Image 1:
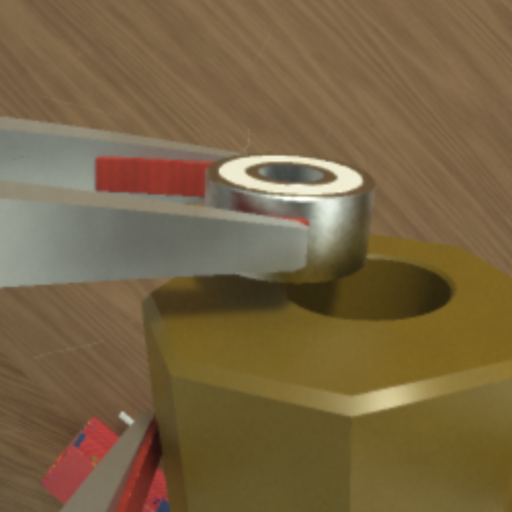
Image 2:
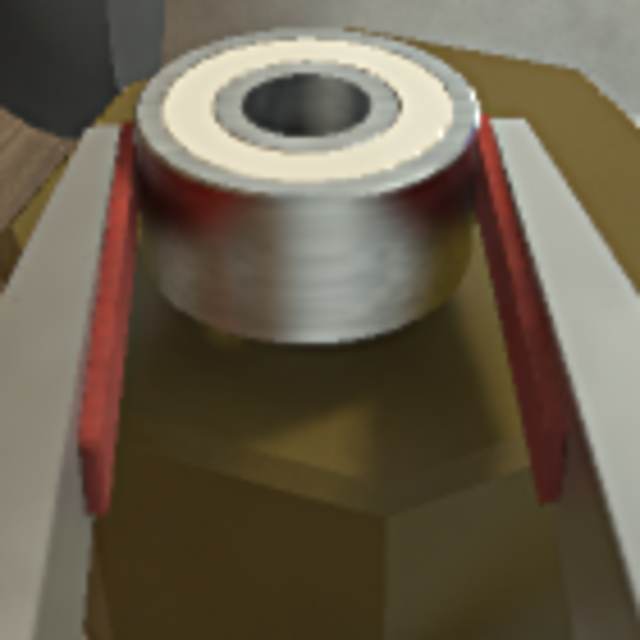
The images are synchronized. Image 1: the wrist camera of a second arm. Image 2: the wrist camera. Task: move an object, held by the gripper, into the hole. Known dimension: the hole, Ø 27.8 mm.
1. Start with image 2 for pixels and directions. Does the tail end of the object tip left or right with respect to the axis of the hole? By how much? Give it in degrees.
right, 1.2 deg

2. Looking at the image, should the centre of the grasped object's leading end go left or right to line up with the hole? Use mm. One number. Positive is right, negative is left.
2

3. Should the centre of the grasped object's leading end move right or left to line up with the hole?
right

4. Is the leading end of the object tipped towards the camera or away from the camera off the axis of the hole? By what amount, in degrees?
towards, 5.3 deg

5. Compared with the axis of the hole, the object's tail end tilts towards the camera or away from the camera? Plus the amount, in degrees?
away, 5.3 deg

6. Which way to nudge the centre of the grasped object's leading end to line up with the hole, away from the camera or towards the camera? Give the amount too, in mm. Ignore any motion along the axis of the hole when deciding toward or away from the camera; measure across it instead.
away, 14 mm

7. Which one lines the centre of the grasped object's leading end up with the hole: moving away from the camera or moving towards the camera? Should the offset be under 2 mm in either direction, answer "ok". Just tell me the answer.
away
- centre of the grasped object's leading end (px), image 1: (285, 249)
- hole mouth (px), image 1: (368, 283)
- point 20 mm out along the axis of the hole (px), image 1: (371, 166)
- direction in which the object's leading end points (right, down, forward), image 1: [-0.09, 0.89, 0.45]
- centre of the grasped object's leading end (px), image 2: (307, 243)
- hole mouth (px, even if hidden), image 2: (323, 191)
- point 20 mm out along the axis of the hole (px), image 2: (318, 5)
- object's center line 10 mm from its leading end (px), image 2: (306, 139)
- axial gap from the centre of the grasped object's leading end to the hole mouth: 5 mm
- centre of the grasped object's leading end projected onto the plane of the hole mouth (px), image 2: (309, 292)
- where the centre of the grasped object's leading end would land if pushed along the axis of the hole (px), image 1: (285, 280)

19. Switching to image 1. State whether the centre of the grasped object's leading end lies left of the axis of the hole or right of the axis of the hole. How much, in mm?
left, 14 mm
